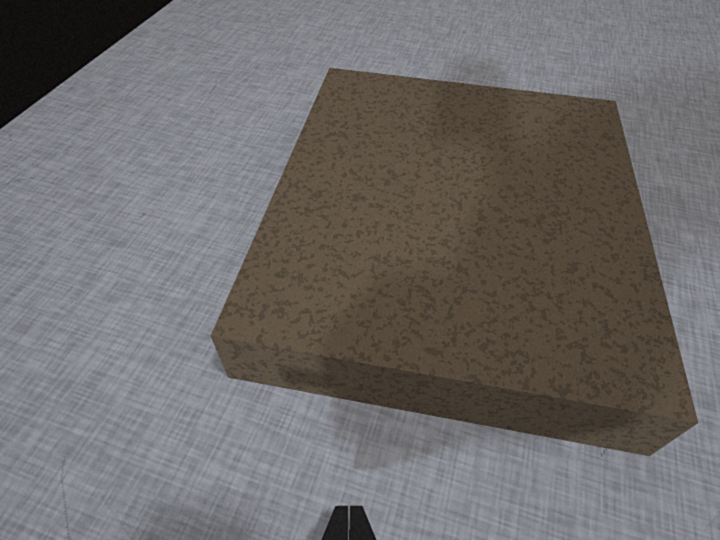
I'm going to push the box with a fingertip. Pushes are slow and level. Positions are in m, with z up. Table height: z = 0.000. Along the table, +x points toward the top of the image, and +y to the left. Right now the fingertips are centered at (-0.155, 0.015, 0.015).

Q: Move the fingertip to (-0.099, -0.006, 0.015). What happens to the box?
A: It slides along with almost no turn.
